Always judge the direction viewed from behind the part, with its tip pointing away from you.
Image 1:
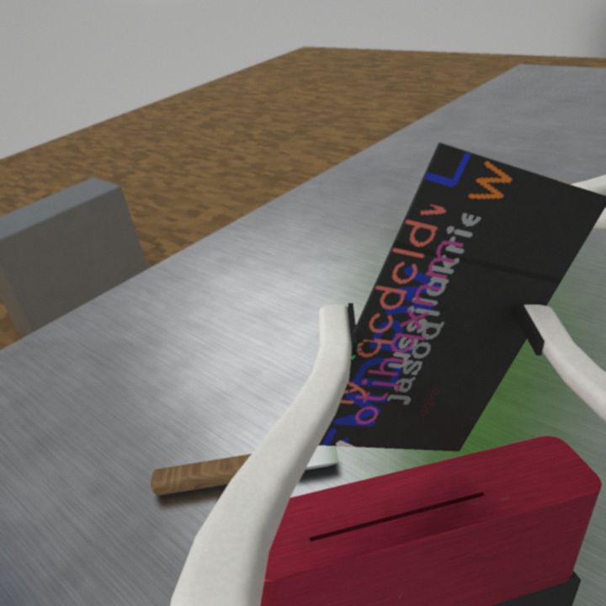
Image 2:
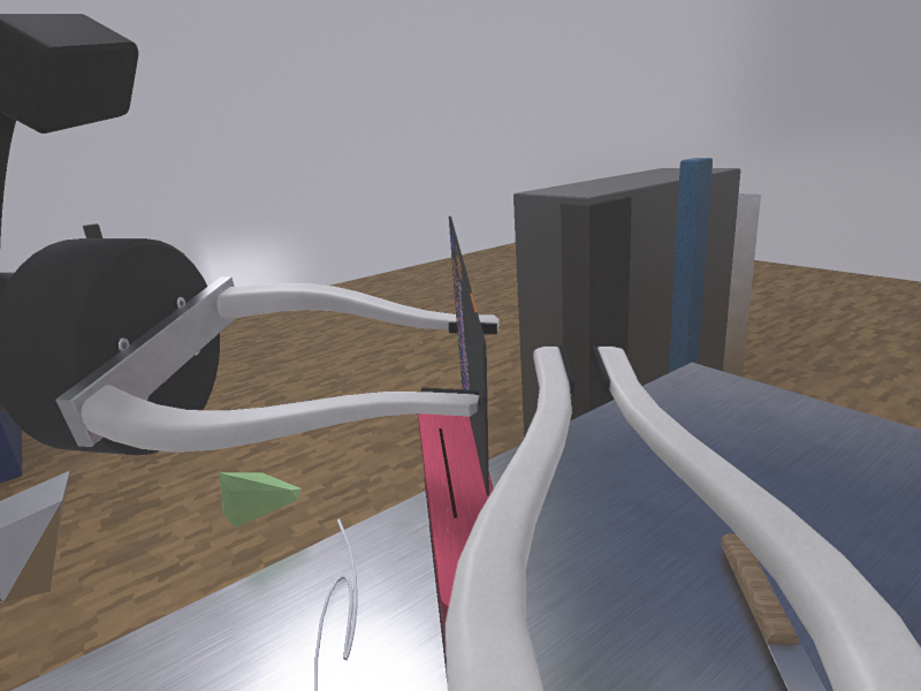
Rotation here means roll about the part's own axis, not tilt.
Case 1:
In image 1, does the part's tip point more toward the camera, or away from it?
Away

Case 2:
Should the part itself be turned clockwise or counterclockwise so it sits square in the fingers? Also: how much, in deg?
Clockwise, 20°

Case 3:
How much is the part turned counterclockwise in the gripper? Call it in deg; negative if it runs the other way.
20
